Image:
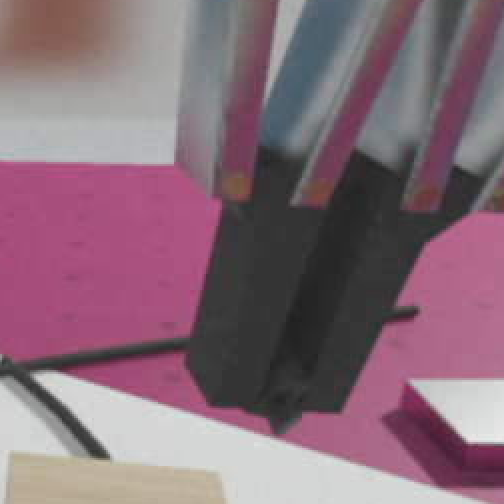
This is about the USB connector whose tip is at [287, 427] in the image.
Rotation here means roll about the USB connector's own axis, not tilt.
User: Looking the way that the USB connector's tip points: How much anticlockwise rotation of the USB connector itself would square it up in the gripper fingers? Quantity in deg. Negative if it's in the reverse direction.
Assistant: -14
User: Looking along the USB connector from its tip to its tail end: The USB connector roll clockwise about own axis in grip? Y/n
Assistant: Yes
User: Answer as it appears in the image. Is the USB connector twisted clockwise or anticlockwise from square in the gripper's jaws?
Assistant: Clockwise
